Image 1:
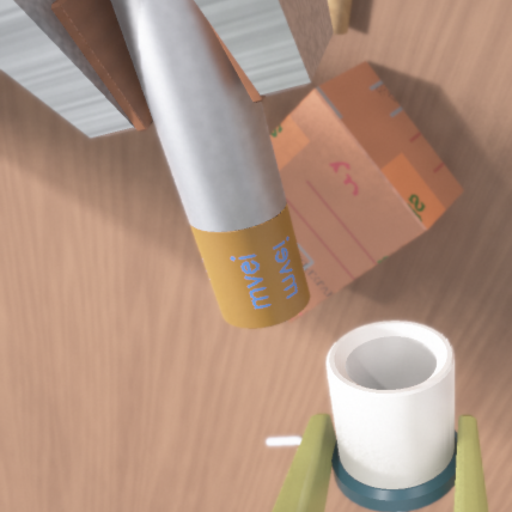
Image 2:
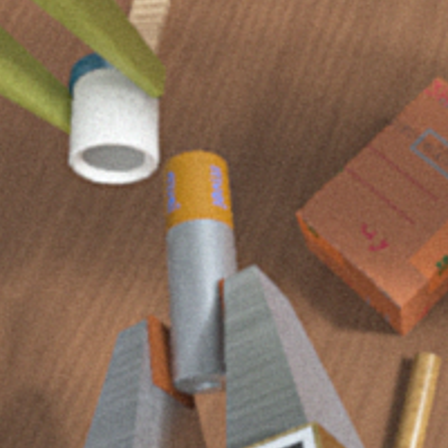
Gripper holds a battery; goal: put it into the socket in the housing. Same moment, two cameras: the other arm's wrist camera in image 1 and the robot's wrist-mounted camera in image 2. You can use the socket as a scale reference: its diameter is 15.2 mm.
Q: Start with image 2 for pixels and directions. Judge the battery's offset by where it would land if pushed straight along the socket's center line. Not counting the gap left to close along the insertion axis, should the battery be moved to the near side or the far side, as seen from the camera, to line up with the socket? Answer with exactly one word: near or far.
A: far
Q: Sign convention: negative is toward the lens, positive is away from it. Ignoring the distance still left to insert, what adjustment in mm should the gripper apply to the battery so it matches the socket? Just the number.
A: 9.7
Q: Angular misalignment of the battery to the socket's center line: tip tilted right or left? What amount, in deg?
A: Left, 2.7 degrees
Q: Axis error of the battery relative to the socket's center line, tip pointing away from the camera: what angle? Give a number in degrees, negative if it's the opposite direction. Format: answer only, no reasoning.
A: 4.3
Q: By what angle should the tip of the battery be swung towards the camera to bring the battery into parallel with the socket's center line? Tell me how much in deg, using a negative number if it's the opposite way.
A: 4.3
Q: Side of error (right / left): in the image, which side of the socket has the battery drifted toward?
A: Right
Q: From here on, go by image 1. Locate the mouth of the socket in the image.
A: (391, 354)
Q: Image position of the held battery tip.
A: (267, 305)
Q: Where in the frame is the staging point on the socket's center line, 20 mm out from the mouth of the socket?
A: (383, 245)
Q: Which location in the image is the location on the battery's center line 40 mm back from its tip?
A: (189, 46)
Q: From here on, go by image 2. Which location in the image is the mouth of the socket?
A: (113, 163)
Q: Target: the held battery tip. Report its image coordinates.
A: (194, 168)
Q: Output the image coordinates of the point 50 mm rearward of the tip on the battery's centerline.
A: (208, 384)
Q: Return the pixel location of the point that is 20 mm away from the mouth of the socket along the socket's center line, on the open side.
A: (110, 240)
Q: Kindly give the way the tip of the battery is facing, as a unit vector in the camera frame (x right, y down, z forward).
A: [0.00, -0.92, 0.38]
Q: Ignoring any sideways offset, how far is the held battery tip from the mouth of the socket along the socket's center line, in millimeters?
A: 6.2 mm
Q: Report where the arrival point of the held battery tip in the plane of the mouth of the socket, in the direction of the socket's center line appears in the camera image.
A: (194, 144)
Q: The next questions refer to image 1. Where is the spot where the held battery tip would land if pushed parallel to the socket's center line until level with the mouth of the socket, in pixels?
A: (273, 335)
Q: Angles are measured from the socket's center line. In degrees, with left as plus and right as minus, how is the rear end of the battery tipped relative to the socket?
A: +5.1°
